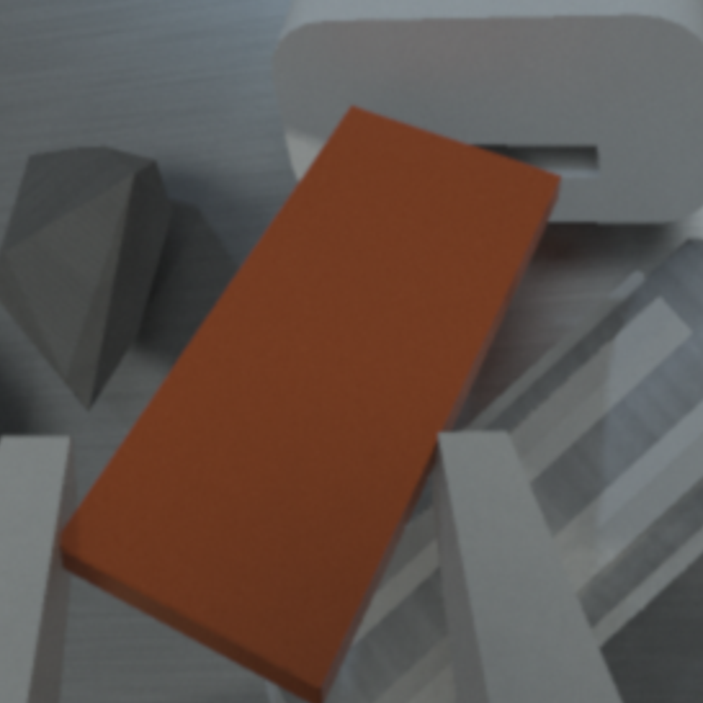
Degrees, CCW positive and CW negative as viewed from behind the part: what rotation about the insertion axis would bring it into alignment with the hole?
10°

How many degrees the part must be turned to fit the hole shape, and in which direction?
10° counterclockwise

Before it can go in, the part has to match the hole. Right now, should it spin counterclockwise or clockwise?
counterclockwise

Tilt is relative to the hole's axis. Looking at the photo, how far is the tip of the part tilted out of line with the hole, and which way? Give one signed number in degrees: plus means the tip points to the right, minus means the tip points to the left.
15°

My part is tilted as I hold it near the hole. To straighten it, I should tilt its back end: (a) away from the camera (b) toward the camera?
b

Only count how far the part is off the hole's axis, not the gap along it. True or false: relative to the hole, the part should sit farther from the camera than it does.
True

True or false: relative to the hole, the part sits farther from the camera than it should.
False

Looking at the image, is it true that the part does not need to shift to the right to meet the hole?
No

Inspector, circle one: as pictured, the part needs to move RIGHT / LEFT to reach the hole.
Right
